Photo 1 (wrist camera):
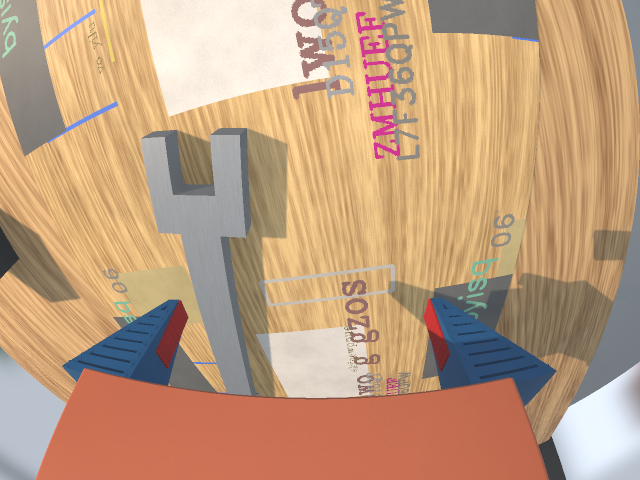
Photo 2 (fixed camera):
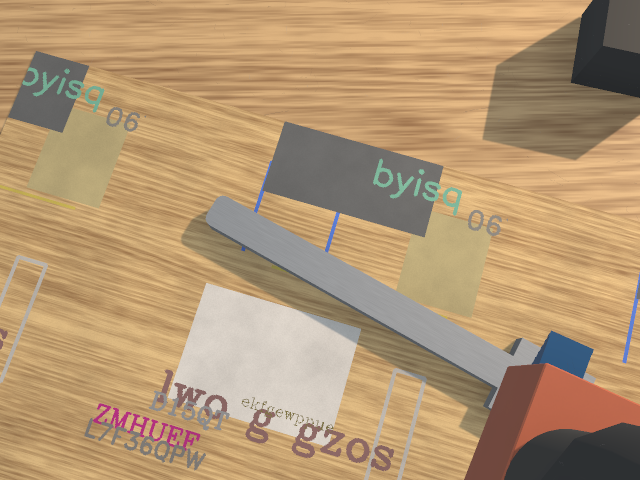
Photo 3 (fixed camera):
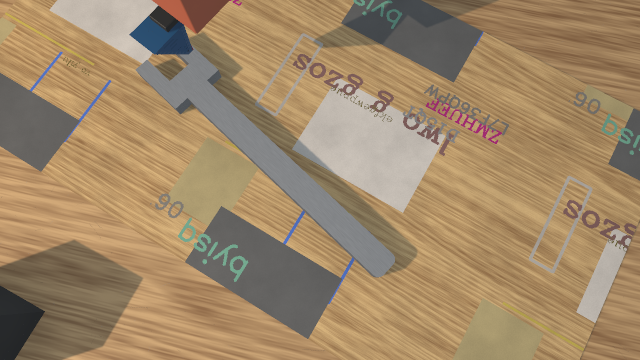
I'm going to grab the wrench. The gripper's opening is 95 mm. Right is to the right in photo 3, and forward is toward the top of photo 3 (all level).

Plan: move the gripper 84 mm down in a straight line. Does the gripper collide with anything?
Yes
